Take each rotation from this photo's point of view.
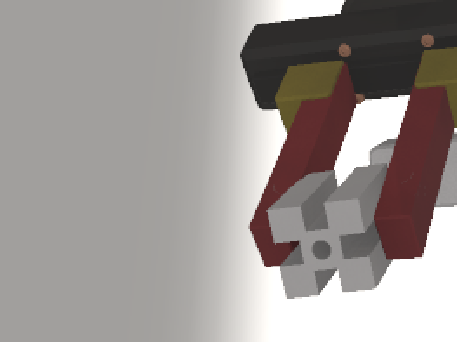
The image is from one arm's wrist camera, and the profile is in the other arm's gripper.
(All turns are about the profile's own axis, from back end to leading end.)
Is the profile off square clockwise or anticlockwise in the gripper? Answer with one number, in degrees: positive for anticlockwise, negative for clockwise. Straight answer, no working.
2.0
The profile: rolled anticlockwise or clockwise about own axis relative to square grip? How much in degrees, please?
anticlockwise, 2.0°
